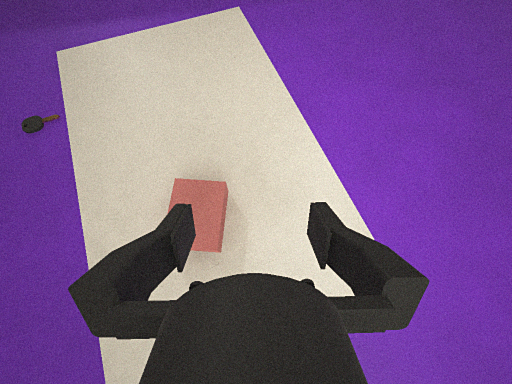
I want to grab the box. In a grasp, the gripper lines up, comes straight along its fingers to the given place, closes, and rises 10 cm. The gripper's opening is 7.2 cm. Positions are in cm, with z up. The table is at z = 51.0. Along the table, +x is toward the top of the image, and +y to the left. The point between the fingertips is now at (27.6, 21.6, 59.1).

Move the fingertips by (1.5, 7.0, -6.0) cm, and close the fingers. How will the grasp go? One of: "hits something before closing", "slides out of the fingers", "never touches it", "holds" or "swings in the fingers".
hits something before closing

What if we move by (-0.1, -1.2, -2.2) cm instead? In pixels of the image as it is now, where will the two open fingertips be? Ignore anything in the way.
(218, 227) and (317, 225)

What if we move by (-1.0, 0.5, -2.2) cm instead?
(193, 239) and (295, 238)

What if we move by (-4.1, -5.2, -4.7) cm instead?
(272, 285) and (364, 283)

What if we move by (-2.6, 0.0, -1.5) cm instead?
(195, 263) and (305, 261)

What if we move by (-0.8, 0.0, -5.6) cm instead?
(209, 242) and (293, 240)

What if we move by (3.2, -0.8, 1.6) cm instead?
(206, 162) and (324, 161)
